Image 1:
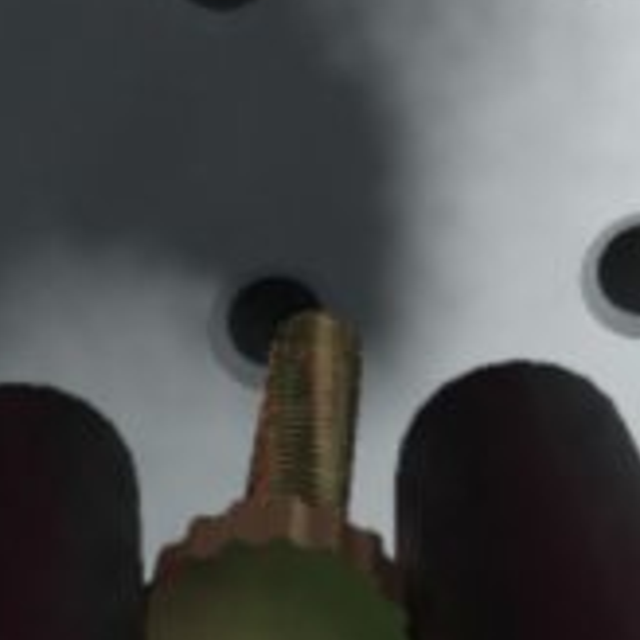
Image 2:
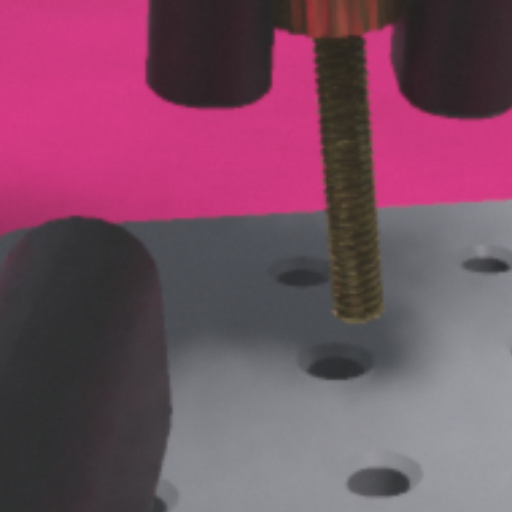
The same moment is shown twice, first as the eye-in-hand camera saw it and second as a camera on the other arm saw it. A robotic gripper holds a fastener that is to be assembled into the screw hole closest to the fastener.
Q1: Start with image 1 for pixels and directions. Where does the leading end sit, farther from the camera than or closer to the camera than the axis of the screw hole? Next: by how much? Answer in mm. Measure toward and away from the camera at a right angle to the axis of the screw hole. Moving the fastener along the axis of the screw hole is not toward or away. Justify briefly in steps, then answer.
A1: Image 1: leading end at x=317, y=353, screw hole at x=276, y=329
Image 2: leading end at x=358, y=312, screw hole at x=336, y=361
Let g be the gap along the axis, d the offset away from image 1's camera, and s the offset to the right in image 1
s ≈ 2.1 mm
In image 1 it looks 1.4 mm out along the axis: 0.36 g + 0.93 d - 0.02 s = 1.4
In image 2 it looks 4.7 mm out along the axis: 0.88 g - 0.47 d + 0.06 s = 4.7
Solving: g = 5.0 mm, d = -0.4 mm
Answer: closer, 0.4 mm
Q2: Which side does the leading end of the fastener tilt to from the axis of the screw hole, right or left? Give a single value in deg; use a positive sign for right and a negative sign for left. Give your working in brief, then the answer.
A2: Leading end at x=317, y=353
30 mm back along its center line: x=279, y=624
If it were straight, that would be at x=346, y=614
The difference has a component of 67.2 px left
At about 23.69 px/mm, that's 67.2 / 23.69 = 2.8 mm
Its rear end leans asin(2.8 / 30) = 5° that way, so its leading end points right
Answer: 5
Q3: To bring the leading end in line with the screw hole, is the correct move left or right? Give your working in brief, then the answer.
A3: Leading end at x=317, y=353, screw hole at x=276, y=329
Gap along the axis ≈ 5.0 mm
Pushed straight in, it lands at x=314, y=319
Its miss has a component of 38.4 px right
Scale that way ≈ 18.4 px/mm
Offset = 38.4 / 18.4 = 2.1 mm
Answer: left
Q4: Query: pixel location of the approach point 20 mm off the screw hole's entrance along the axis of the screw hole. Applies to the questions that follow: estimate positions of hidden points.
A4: x=287, y=480
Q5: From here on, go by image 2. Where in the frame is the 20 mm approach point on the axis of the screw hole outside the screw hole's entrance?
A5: x=341, y=168
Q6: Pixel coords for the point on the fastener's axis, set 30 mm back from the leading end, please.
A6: x=337, y=14
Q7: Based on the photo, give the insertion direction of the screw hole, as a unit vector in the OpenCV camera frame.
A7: [-0.07, 0.94, 0.33]
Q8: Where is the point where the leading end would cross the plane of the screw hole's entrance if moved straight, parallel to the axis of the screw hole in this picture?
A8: x=357, y=358
